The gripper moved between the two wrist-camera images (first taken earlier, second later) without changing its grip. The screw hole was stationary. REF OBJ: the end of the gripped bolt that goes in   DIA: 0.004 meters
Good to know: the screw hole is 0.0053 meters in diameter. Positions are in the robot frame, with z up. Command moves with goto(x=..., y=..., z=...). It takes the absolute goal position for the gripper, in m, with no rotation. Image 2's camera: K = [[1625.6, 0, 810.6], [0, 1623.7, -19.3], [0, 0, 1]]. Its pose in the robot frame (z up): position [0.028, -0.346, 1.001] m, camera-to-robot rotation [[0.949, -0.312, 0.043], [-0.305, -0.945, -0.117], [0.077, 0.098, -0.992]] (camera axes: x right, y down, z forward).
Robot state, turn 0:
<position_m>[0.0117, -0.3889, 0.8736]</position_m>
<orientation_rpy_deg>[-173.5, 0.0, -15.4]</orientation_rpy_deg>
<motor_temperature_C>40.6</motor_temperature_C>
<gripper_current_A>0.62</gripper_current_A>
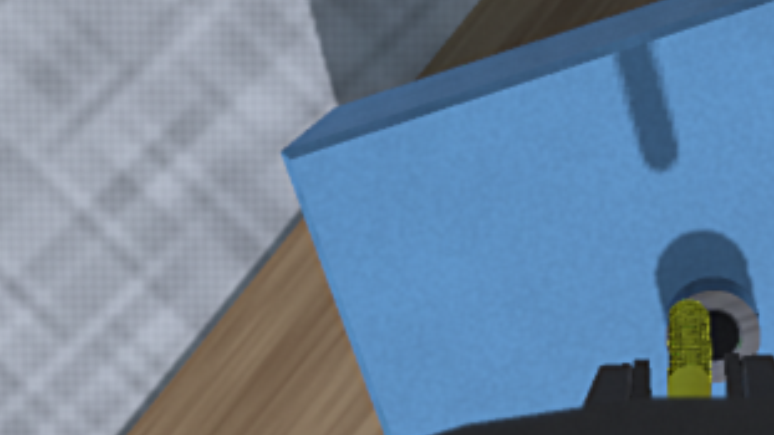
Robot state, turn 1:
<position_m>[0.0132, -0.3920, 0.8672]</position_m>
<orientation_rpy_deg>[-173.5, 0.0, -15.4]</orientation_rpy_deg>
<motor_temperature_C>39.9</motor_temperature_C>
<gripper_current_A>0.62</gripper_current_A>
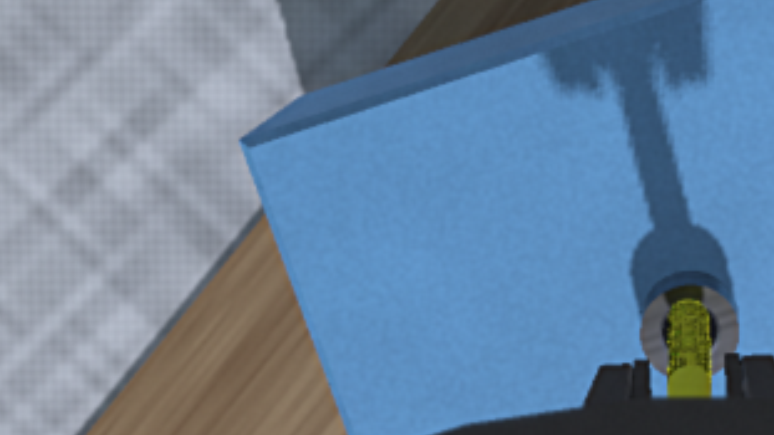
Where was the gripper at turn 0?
[0.0117, -0.3889, 0.8736]
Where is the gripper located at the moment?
[0.0132, -0.3920, 0.8672]
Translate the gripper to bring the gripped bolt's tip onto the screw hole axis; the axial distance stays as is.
goto(x=0.0126, y=-0.3941, z=0.8672)
